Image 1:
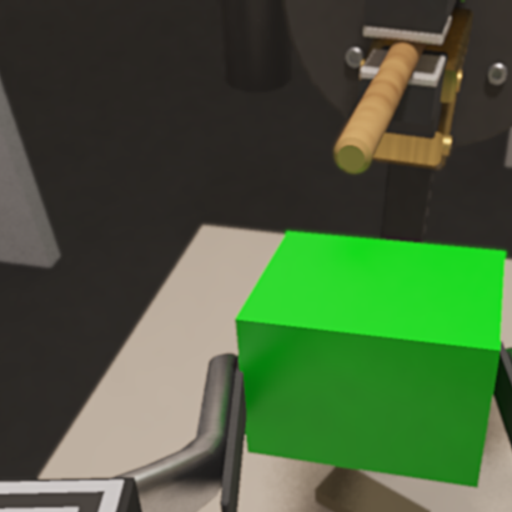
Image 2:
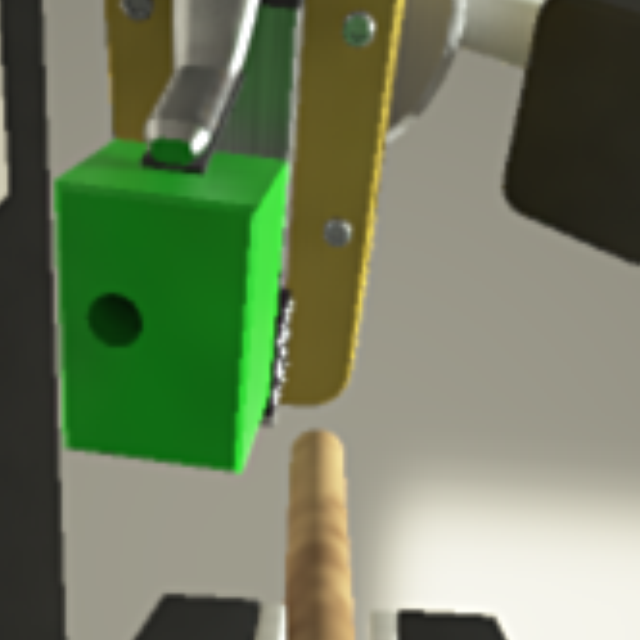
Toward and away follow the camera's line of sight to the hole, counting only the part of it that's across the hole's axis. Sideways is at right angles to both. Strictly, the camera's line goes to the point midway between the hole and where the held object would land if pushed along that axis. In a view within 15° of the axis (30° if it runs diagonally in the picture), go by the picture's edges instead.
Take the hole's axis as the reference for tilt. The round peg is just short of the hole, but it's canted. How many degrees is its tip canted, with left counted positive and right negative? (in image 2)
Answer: +4°
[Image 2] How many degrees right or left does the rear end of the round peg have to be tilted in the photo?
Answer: 4° left.
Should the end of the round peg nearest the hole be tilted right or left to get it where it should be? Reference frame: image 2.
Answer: right
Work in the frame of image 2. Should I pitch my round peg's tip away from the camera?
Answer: No.
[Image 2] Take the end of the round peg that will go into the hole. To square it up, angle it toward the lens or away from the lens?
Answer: Toward the lens
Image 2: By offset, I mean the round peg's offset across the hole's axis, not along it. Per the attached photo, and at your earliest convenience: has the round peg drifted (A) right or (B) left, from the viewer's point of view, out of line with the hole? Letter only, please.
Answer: A
